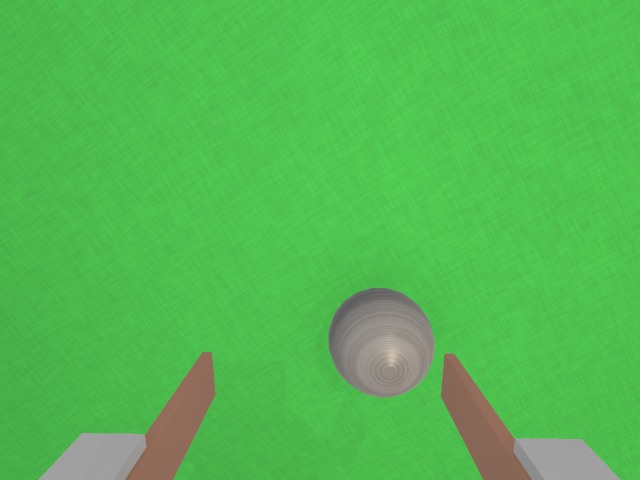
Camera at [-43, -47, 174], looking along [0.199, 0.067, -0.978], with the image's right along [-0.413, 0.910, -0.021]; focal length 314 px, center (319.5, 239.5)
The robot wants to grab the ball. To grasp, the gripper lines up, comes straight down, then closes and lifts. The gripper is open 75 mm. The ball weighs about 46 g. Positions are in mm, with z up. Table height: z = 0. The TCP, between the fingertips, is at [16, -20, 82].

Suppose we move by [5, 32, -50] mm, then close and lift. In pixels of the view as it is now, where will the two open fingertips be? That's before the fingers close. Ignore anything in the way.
[306, 343] and [457, 344]

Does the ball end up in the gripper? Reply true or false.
true

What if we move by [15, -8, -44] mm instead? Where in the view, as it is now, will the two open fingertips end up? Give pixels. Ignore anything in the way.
[219, 334] and [376, 335]

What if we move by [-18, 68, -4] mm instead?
[417, 397] and [635, 399]

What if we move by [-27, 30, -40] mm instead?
[328, 292] and [498, 293]

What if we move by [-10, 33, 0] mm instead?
[317, 387] and [544, 389]
